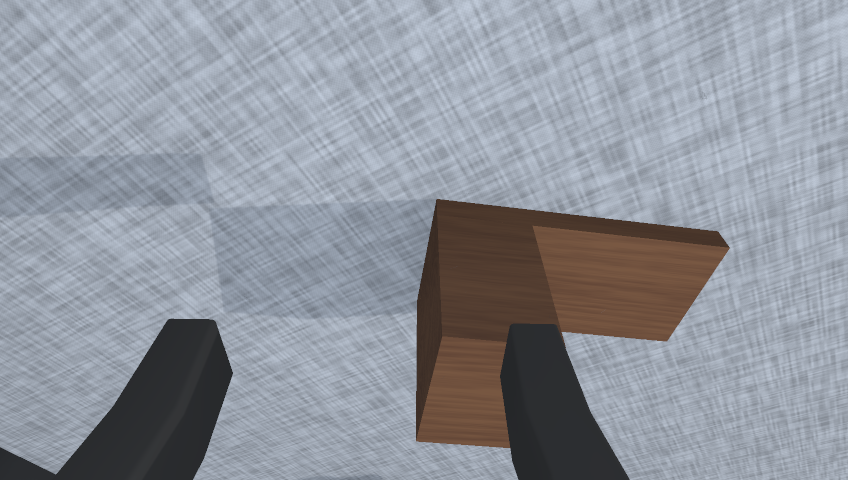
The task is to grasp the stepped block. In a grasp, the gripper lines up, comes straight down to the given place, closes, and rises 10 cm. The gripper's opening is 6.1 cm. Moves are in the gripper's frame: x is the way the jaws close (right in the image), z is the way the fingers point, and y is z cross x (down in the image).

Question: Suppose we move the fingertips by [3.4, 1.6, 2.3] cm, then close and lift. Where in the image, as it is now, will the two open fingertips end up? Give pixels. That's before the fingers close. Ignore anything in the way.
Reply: [388, 320] and [609, 323]

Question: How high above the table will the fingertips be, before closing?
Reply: 5.5 cm

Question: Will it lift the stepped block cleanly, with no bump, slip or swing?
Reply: Yes

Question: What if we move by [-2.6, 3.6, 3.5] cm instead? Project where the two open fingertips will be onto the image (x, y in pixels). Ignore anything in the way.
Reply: [197, 333] and [392, 336]

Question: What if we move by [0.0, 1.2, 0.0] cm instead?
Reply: [235, 383] and [498, 386]
